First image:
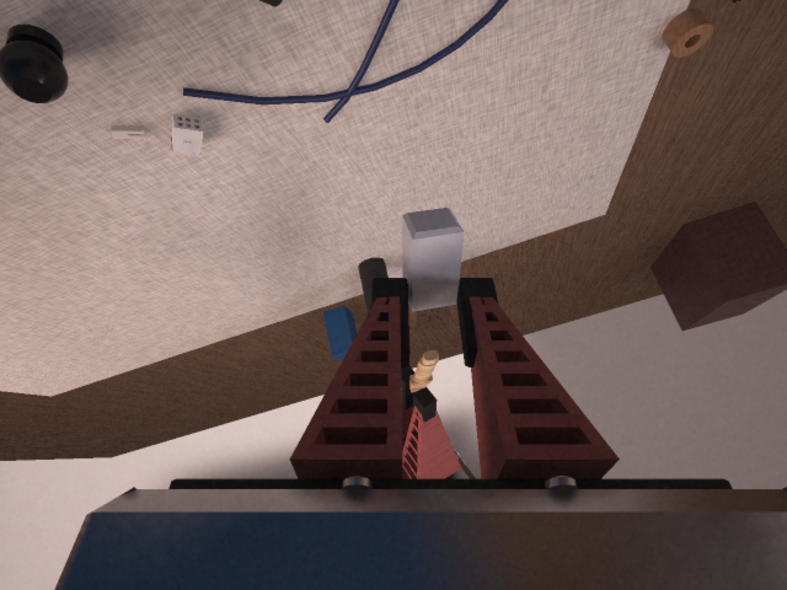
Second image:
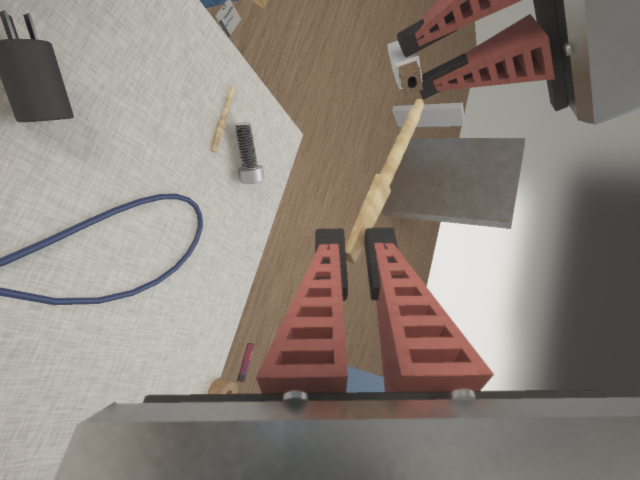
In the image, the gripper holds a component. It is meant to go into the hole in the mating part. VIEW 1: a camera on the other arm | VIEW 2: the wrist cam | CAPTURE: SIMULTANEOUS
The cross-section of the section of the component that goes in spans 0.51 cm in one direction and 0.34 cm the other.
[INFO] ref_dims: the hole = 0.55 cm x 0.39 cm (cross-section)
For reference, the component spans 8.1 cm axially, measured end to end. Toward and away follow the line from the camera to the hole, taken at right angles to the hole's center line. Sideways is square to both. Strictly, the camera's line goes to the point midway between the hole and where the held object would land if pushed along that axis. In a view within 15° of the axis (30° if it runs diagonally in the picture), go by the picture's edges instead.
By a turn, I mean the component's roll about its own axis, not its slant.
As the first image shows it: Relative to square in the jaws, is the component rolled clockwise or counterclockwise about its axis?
Clockwise
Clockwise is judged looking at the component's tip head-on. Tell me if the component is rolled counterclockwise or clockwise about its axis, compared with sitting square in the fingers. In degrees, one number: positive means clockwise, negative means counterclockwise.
23
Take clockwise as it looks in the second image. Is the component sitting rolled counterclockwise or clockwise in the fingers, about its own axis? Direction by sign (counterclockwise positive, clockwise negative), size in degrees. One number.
23
